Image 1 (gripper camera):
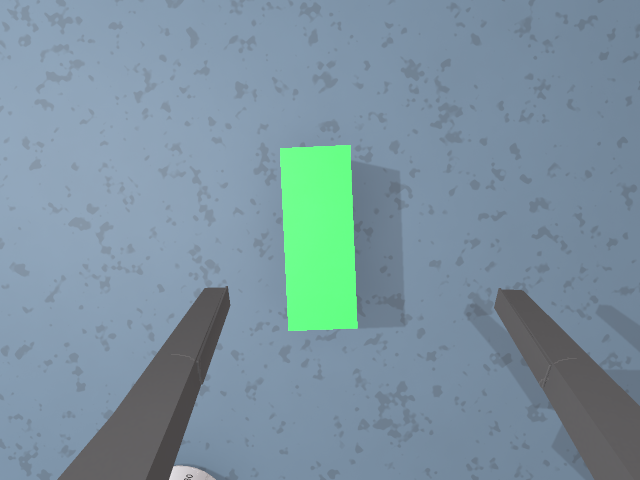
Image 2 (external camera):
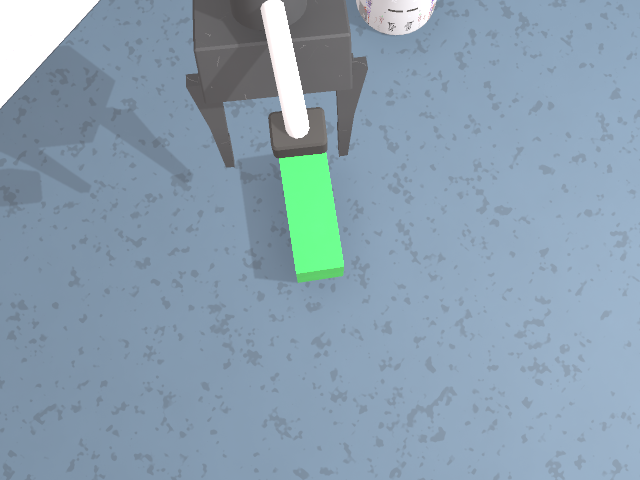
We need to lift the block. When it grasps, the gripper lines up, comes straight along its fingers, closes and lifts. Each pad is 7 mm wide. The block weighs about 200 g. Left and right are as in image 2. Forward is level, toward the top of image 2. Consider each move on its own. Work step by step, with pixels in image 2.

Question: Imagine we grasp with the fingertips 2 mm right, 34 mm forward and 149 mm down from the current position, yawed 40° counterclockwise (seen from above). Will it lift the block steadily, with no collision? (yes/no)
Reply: Open fingertips: [265, 197] and [325, 137]
Their height above the table: 24 mm
Way in: clear.
The fingers overlap it by 31 mm from their tips.
They meet a corner or a slope.
That's too steep for friction to hold.
Answer: no

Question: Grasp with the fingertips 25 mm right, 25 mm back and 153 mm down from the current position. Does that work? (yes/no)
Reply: Open fingertips: [278, 238] and [365, 229]
Their height above the table: 20 mm
Way in: clear.
The fingers overlap it by 37 mm from their tips.
Width at the pads: 40 mm
Once gripped, the pads press on it head-on.
Weight: about 200 g
Center of mass: [311, 215]
The pads can hold that.
Answer: yes

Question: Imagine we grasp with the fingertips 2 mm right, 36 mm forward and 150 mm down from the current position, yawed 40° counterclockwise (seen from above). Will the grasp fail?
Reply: Open fingertips: [265, 195] and [325, 135]
Their height above the table: 23 mm
Way in: clear.
The fingers overlap it by 31 mm from their tips.
They meet a corner or a slope.
That's too steep for friction to hold.
Answer: Yes

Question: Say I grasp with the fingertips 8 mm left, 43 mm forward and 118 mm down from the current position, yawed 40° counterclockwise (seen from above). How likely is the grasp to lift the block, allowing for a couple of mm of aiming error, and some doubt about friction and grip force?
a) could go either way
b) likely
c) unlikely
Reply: Open fingertips: [251, 177] and [314, 116]
Their height above the table: 55 mm
Way in: clear.
Between the pads: nothing. They close 3 mm short of it.
Answer: c

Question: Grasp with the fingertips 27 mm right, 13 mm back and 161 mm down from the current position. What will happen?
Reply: Open fingertips: [281, 227] and [366, 218]
Their height above the table: 12 mm
Way in: clear.
The fingers overlap it by 46 mm from their tips.
Width at the pads: 40 mm
Once gripped, the pads press on it head-on.
Weight: about 200 g
Center of mass: [311, 215]
The pads can hold that.
Answer: It's held firmly, and lifts cleanly.
